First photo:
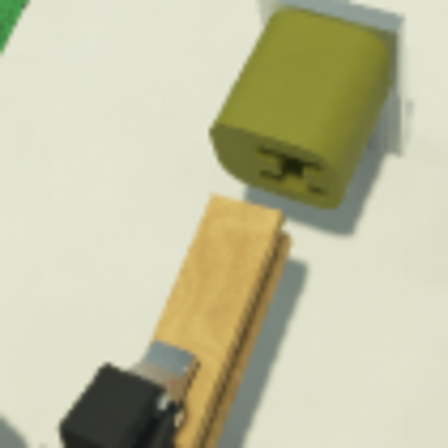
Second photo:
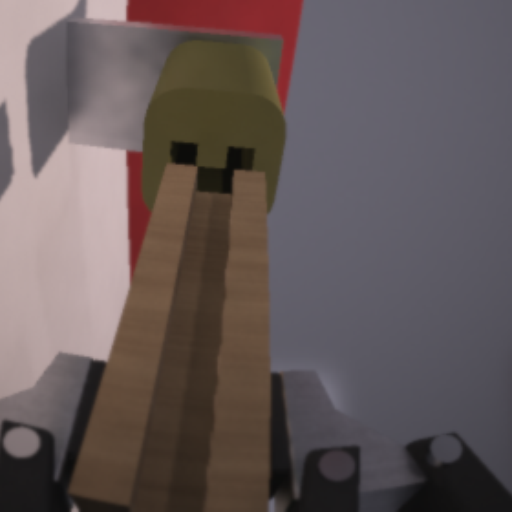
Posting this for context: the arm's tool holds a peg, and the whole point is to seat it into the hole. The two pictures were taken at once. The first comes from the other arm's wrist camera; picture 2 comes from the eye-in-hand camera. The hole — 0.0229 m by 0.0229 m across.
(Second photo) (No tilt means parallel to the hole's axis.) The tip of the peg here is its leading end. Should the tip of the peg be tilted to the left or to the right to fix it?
The tip should be tilted to the left.
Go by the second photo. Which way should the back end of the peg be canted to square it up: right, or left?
It should be canted right.
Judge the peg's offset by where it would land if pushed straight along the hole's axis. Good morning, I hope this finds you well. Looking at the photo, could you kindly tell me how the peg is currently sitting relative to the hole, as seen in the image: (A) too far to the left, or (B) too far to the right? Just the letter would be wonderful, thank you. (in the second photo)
B
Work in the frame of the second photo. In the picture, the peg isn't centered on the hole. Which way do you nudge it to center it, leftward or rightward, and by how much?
Leftward, 1.2 mm
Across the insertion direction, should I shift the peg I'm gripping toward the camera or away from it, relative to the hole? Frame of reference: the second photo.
I should shift it away from the camera.
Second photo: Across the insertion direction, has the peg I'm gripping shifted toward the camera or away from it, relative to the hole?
It has shifted toward the camera.
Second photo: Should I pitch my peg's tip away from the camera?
Yes.
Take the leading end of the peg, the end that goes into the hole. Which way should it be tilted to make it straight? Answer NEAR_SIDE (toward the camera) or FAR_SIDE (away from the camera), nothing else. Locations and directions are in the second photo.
FAR_SIDE
